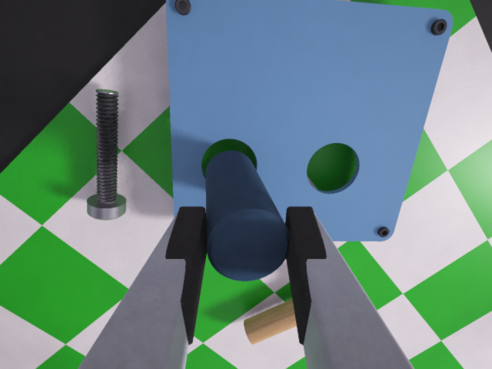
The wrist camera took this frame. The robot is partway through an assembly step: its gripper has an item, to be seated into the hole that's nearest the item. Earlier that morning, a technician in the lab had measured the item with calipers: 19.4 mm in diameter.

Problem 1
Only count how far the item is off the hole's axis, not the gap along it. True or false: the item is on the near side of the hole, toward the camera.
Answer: False

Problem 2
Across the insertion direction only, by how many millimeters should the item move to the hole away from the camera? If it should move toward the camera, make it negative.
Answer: -3 mm

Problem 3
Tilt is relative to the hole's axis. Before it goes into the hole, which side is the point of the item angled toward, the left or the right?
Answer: It's angled toward the left.
